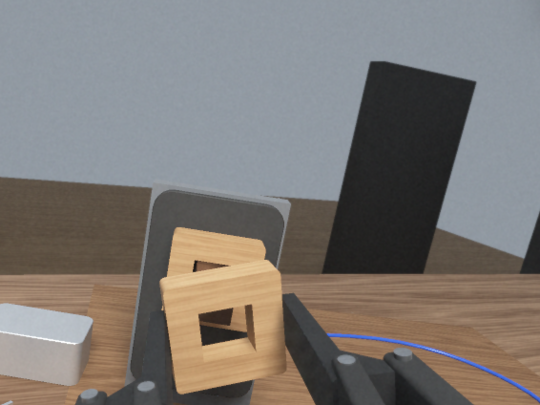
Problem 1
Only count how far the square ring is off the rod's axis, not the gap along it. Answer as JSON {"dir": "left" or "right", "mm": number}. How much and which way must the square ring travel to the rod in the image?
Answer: {"dir": "left", "mm": 2}
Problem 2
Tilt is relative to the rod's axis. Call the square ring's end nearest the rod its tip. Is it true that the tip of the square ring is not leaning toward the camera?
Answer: No
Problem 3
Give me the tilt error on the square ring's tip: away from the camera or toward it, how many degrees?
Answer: Toward the camera, 4°
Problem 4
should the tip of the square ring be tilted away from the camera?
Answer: yes
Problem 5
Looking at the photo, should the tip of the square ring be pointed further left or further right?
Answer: It should be pointed further right.
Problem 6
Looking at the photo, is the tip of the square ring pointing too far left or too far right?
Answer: It's pointing too far left.
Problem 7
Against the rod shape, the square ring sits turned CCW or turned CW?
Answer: CCW
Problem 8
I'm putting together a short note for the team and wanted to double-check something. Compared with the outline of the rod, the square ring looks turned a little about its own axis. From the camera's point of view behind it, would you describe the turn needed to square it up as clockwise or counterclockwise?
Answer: Clockwise
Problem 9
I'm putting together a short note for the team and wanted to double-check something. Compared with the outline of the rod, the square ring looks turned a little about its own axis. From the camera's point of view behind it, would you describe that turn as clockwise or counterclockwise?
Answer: Counterclockwise
